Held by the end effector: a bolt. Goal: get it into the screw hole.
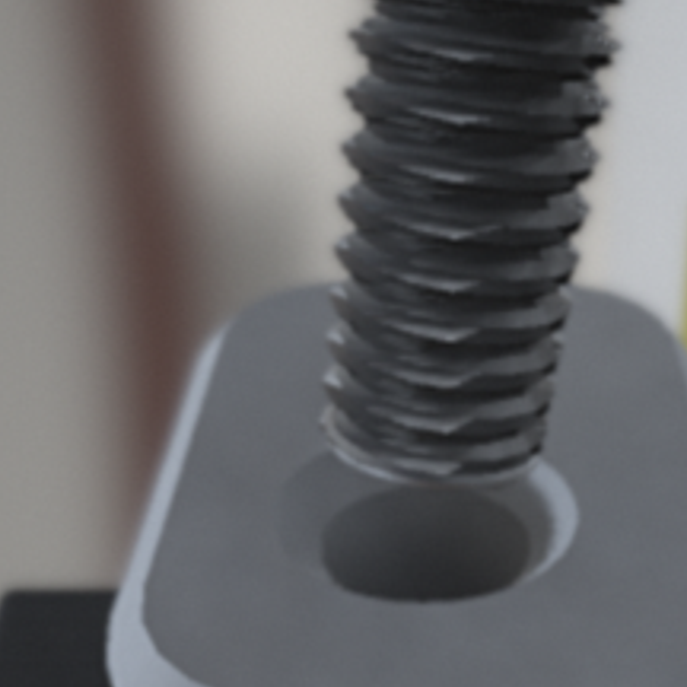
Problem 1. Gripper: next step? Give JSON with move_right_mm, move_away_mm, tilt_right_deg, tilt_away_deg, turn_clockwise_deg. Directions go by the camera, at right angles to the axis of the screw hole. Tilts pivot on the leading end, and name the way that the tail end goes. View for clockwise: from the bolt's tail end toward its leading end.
{"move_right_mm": -0.3, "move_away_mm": 1.6, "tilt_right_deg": -7, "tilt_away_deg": -5, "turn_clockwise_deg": 0}
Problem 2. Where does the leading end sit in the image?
(432, 444)
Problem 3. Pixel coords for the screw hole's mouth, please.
(425, 508)
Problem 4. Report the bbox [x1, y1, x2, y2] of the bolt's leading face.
[323, 397, 538, 496]
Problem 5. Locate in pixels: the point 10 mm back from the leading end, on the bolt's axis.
(473, 130)
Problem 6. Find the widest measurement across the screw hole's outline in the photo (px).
218
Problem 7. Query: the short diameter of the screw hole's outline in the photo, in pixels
123
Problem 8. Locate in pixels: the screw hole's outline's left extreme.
(316, 509)
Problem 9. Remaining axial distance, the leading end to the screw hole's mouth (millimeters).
4 mm
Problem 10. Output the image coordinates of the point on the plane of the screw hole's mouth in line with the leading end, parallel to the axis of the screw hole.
(432, 533)
